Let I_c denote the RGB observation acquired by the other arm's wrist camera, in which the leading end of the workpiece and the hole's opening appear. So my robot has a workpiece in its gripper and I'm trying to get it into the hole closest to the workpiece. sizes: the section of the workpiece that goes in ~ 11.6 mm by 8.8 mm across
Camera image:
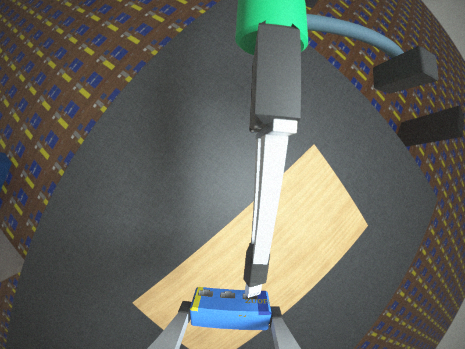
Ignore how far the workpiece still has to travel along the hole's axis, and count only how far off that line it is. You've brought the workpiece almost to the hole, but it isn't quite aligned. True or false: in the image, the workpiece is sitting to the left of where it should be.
False
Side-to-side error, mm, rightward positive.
1.7 mm
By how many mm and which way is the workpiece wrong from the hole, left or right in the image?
1.7 mm right
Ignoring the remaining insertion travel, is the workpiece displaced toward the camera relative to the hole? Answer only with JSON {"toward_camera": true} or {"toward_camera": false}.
{"toward_camera": true}
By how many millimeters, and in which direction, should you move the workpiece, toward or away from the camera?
2.2 mm away from the camera
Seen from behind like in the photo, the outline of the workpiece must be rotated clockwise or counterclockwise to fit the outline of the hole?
clockwise
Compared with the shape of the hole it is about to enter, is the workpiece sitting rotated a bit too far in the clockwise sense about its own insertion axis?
No
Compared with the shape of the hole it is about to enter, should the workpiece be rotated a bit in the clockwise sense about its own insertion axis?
Yes
